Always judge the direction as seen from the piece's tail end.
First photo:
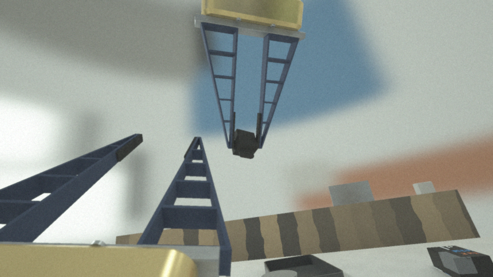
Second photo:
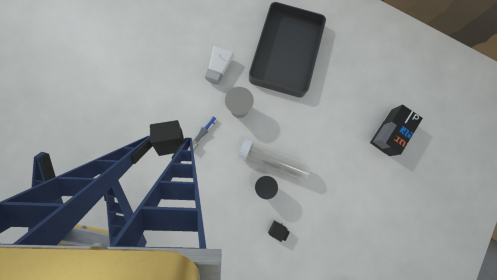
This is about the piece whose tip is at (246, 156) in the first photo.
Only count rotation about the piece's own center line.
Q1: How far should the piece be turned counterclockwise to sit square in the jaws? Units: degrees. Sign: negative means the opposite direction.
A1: -16
